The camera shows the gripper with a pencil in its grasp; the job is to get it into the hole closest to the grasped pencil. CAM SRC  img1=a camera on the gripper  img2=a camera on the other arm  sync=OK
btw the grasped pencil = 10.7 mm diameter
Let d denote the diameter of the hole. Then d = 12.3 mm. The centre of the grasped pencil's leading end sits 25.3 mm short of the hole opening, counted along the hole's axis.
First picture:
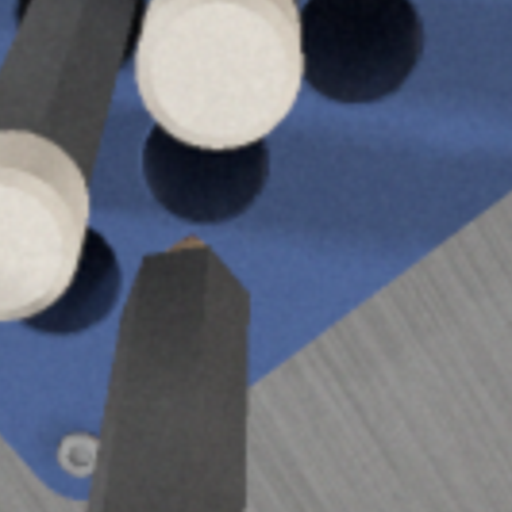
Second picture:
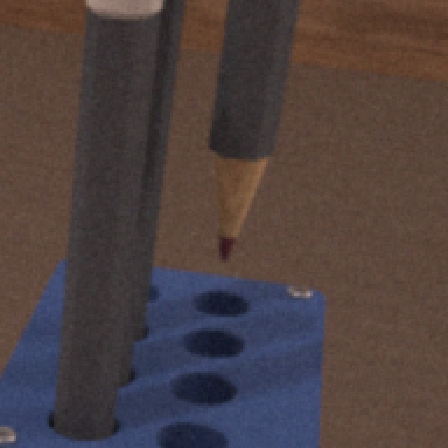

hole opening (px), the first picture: (203, 162)
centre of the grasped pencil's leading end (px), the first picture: (191, 240)
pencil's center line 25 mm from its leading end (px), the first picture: (183, 326)
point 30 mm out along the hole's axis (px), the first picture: (195, 249)
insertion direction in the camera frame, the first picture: [0.07, -0.42, 0.90]
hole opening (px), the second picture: (202, 387)
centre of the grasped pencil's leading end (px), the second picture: (223, 260)
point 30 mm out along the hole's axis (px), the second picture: (227, 232)
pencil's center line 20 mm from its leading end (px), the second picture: (241, 144)
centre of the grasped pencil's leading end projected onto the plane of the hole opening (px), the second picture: (203, 389)
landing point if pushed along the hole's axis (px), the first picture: (199, 168)
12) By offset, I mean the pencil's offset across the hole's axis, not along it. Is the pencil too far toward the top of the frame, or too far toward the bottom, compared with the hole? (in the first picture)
Too far toward the bottom
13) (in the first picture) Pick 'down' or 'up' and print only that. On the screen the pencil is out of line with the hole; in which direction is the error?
down
